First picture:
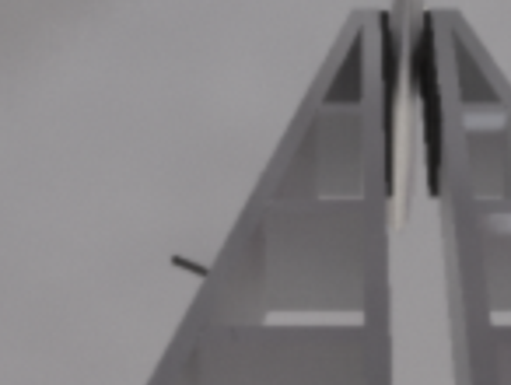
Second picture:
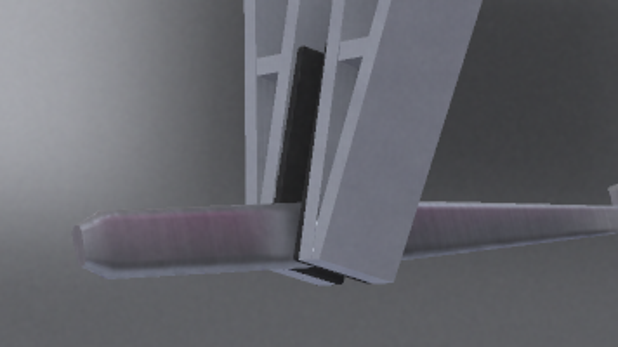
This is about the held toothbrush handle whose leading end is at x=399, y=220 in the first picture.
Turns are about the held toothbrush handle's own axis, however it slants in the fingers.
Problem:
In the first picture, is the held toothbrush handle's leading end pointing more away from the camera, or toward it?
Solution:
away
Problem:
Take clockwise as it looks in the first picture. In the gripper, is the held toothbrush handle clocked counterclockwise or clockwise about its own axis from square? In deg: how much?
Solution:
11 degrees clockwise
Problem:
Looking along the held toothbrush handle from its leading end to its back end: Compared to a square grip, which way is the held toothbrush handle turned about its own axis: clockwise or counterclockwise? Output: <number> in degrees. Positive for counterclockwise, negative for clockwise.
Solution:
11
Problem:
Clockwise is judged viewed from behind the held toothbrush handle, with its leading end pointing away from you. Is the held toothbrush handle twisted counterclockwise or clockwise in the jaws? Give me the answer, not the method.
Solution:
clockwise
